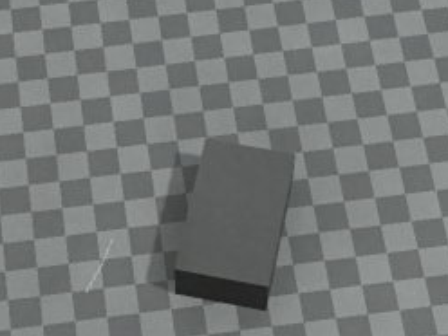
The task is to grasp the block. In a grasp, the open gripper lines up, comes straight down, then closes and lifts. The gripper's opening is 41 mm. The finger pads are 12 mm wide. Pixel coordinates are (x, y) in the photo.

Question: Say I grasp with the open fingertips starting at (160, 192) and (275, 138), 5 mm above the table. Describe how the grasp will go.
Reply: It slips out as the fingers close.
